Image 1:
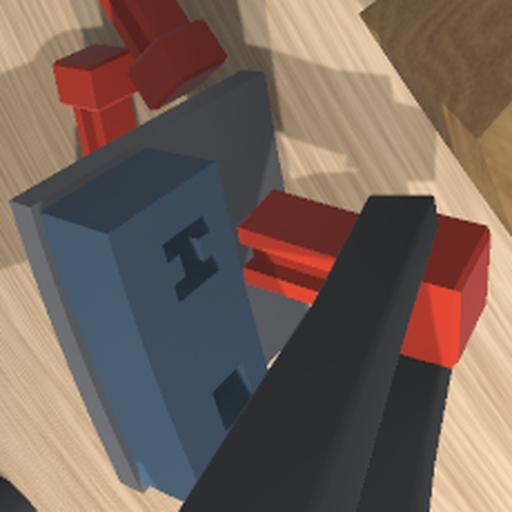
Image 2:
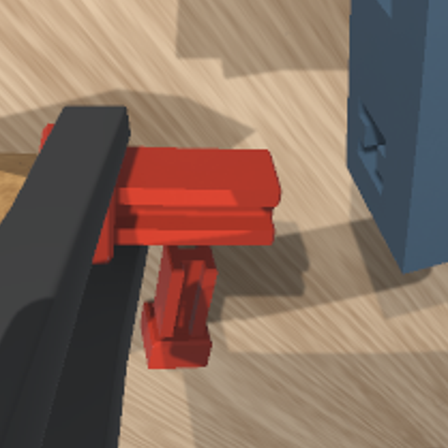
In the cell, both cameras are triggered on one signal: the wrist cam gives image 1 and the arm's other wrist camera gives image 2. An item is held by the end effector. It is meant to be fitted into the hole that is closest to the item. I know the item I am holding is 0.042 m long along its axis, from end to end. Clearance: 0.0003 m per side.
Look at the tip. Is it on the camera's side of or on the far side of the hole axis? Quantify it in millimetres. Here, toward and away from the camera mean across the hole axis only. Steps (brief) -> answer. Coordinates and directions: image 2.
Image 2: tip at (272, 197), hole at (370, 146)
Image 1: tip at (257, 234), hole at (192, 257)
Let g be the gap along the axis, d the offset away from image 2's camera, and s the offset downward in image 2
s ≈ 5.5 mm
In image 2 it looks 19.1 mm out along the axis: 0.96 g + 0.29 d - 0.01 s = 19.1
In image 1 it looks -7.1 mm across the axis (down is positive): -0.99 d - 0.13 s = -7.1
Solving: g = 18.0 mm, d = 6.4 mm
So: 6.4 mm to the far side
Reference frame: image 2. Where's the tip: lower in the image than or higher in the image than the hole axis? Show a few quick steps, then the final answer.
Tip at (272, 197), hole at (370, 146)
Gap along the axis ≈ 18.0 mm
Pushed straight in, it lands at (366, 177)
Its miss has a component of 29.9 px down in the image
Scale that way ≈ 5.42 px/mm
Offset = 29.9 / 5.42 = 5.5 mm
So: lower
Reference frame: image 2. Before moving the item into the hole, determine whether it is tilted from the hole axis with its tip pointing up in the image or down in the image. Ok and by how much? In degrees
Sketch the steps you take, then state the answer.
Tip at (272, 197)
20 mm back along its center line: (161, 195)
If it were straight, that would be at (163, 216)
The difference has a component of 21.1 px up in the image
At about 5.58 px/mm, that's 21.1 / 5.58 = 3.8 mm
Its back end leans asin(3.8 / 20) = 11° that way, so its tip points down in the image
So: 11° down
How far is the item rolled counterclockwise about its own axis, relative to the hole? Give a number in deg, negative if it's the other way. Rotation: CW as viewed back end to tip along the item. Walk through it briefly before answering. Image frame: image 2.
Across its tip, its midline runs from (268, 221) to (276, 171)
Matched to the hole, that would run from (268, 219) to (276, 173)
So it's rolled about 4° counterclockwise
So: 4
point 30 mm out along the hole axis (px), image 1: (315, 290)
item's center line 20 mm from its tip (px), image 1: (356, 265)
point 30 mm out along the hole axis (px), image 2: (204, 177)
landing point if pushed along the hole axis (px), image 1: (185, 217)
